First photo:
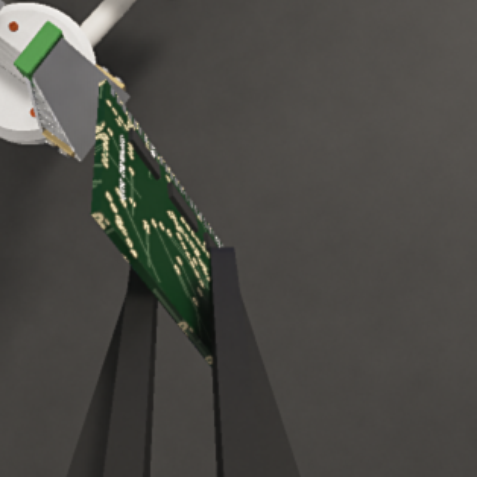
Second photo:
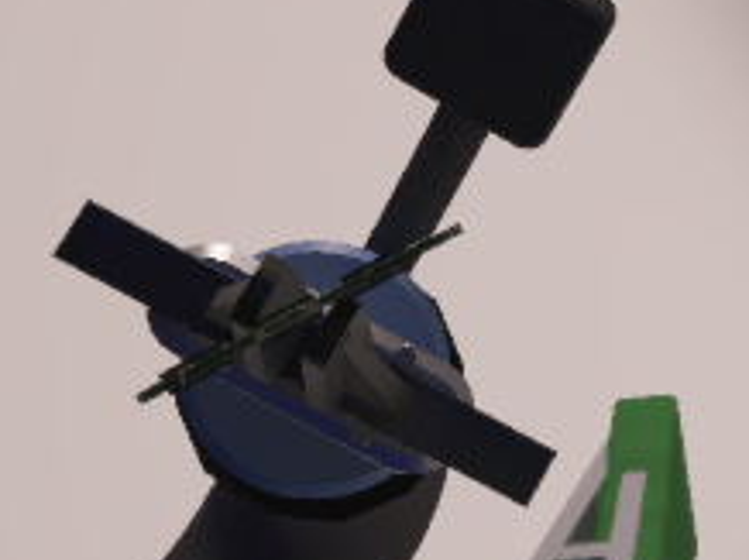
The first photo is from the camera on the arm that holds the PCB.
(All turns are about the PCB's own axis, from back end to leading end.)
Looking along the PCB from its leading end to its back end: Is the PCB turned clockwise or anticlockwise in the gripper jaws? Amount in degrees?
31.1° clockwise
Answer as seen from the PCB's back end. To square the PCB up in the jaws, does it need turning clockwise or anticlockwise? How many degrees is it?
31.1° clockwise
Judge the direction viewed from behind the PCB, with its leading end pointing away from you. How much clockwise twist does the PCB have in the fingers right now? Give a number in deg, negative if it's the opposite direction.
-31.1
